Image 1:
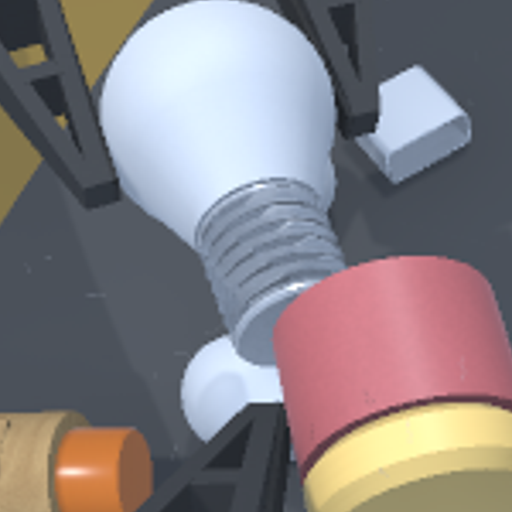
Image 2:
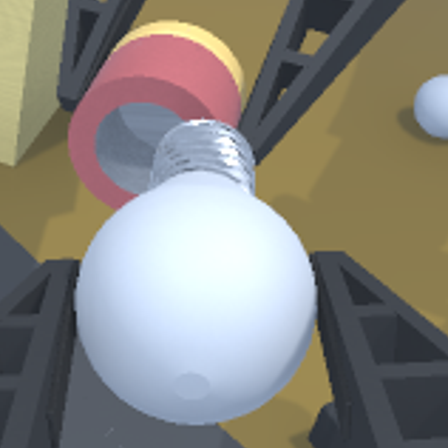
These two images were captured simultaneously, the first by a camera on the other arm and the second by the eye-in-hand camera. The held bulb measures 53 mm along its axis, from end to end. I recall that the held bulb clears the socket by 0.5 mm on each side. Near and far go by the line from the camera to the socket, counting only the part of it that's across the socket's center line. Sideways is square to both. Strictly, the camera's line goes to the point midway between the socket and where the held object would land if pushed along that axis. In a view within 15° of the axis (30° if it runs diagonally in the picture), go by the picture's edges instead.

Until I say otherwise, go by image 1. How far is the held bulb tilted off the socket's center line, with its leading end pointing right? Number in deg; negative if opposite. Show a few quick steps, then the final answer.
Leading end at x=300, y=329
50 mm back along its center line: x=194, y=54
If it were straight, that would be at x=241, y=41
The difference has a component of 48.6 px left
At about 6.9 px/mm, that's 48.6 / 6.9 = 7.0 mm
Its back end leans asin(7.0 / 50) = 8° that way, so its leading end points right
Final answer: +8

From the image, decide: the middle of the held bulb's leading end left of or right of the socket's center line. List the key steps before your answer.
Leading end at x=300, y=329, socket at x=384, y=323
Gap along the axis ≈ 1.2 mm
Pushed straight in, it lands at x=301, y=337
Its miss has a component of 83.1 px left
Scale that way ≈ 8.34 px/mm
Offset = 83.1 / 8.34 = 10.0 mm
Final answer: left

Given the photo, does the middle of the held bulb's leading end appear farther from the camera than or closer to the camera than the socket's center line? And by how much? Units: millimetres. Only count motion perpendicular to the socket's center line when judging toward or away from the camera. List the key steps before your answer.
Image 1: leading end at x=300, y=329, socket at x=384, y=323
Image 2: leading end at x=203, y=161, socket at x=146, y=150
Let g be the gap along the axis, d the offset away from image 1's camera, and s the offset to the right in image 1
s ≈ -10.0 mm
In image 1 it looks 1.9 mm out along the axis: 0.86 g - 0.52 d - 0.02 s = 1.9
In image 2 it looks -2.4 mm out along the axis: 0.52 g + 0.83 d + 0.19 s = -2.4
Solving: g = 1.2 mm, d = -1.3 mm
Final answer: 1.3 mm closer
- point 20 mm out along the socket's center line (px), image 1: x=350, y=195
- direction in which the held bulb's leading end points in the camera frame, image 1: [0.38, 0.78, -0.50]
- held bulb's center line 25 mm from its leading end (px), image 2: x=198, y=251
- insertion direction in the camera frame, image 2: [0.14, -0.52, 0.84]
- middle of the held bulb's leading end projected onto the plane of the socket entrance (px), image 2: x=205, y=157
